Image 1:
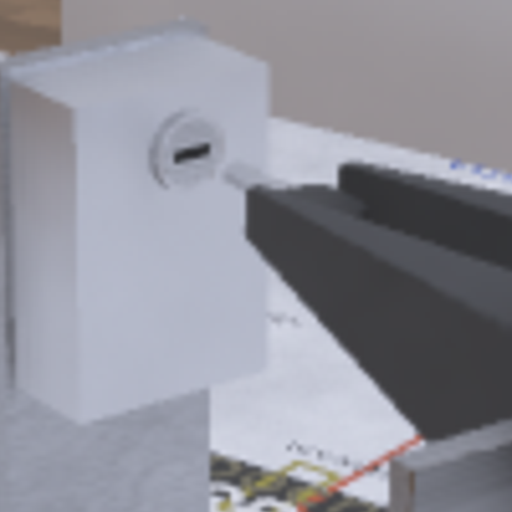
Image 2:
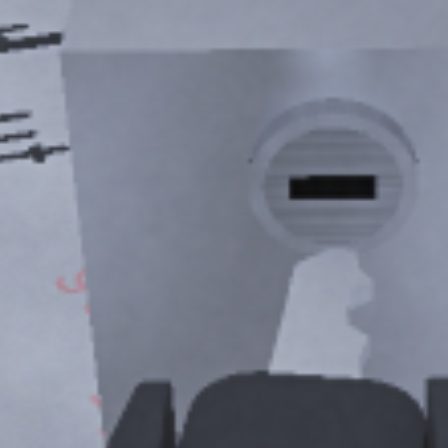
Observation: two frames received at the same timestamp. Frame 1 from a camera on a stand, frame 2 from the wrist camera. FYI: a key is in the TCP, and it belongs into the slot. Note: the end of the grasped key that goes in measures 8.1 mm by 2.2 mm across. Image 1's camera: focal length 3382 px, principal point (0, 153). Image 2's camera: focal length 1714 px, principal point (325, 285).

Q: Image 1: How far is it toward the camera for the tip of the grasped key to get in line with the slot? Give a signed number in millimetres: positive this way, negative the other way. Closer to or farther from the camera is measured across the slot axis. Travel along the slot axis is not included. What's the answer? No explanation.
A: 0.4

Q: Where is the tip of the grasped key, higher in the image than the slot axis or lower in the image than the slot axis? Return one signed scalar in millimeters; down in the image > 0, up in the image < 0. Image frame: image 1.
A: -1.0

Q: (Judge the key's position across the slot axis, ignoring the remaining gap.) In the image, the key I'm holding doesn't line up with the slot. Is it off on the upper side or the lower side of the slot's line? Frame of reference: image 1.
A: upper

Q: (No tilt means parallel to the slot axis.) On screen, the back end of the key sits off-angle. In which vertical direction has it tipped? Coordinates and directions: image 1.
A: Down

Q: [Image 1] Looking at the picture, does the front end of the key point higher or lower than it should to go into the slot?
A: higher

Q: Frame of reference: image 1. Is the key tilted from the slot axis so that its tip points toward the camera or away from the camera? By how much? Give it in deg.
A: away, 6 degrees
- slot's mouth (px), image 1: (191, 153)
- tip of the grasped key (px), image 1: (233, 167)
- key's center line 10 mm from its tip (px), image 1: (258, 182)
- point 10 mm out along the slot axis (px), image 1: (220, 166)
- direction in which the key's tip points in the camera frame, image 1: [-0.43, -0.29, 0.86]
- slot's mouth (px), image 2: (333, 187)
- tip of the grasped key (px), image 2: (342, 258)
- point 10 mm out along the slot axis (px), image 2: (333, 244)
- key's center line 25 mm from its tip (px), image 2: (306, 431)
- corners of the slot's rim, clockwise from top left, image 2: (289, 176), (376, 175), (376, 199), (289, 199)
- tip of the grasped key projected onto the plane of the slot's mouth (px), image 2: (341, 181)
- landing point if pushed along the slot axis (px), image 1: (194, 149)
